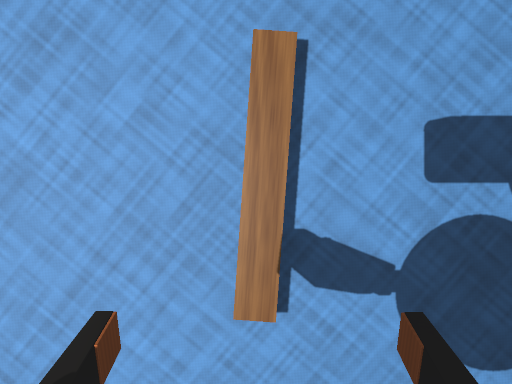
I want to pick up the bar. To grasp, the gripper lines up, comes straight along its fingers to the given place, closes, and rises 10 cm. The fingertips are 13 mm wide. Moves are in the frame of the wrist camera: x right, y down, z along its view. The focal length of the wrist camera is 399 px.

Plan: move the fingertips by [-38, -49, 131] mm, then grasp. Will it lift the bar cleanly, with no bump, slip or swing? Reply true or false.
false

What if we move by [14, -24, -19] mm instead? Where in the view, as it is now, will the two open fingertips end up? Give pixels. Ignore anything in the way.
[151, 259] and [484, 259]
